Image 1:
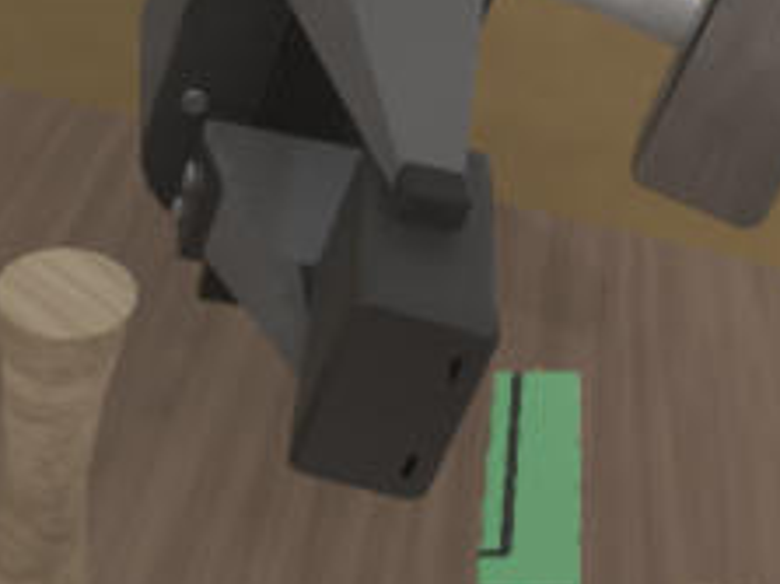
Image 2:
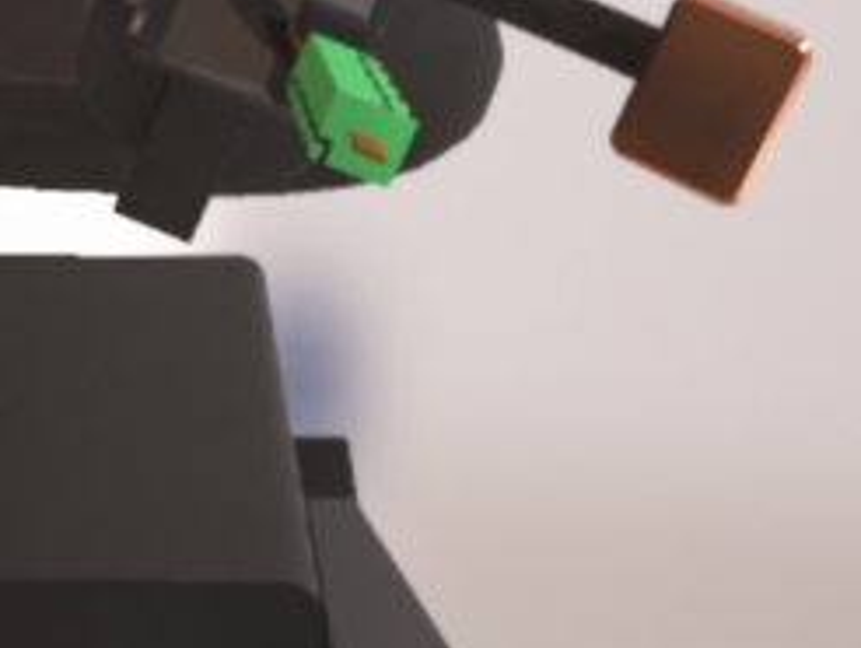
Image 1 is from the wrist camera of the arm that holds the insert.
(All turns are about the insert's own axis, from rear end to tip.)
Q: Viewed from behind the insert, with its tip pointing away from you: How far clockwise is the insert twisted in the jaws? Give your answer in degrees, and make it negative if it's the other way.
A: 0
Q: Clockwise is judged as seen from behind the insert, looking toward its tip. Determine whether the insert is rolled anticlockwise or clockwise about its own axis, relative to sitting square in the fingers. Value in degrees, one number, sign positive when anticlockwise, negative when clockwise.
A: 0
